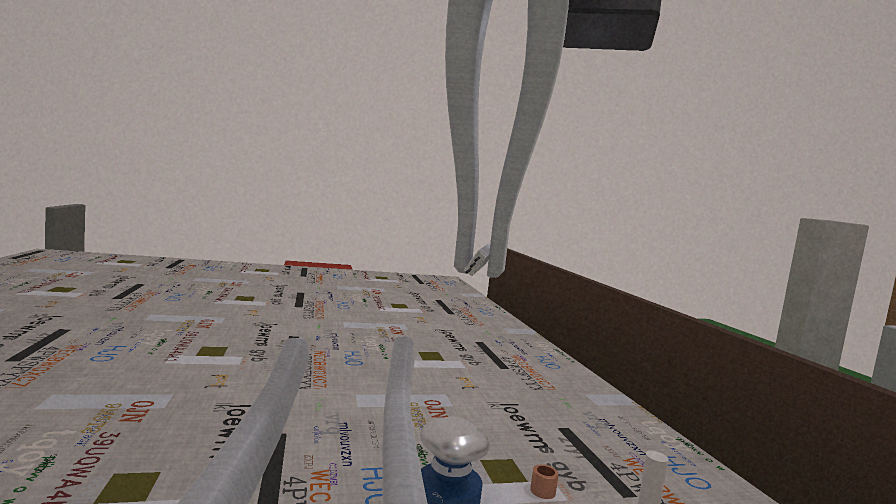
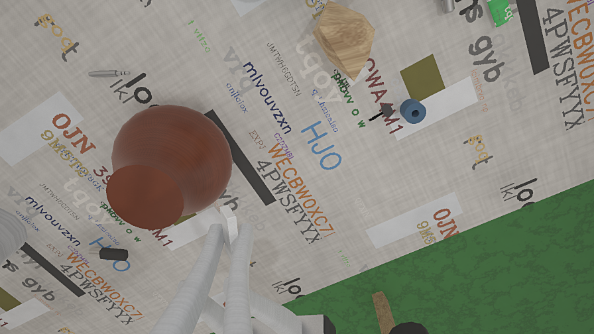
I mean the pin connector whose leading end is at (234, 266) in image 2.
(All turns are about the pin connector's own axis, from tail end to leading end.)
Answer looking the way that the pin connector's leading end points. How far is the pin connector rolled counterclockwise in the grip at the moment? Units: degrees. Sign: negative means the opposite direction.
30

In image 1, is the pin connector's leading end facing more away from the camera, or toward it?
toward

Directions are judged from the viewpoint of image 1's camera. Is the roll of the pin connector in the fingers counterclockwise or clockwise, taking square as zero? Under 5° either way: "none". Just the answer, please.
clockwise
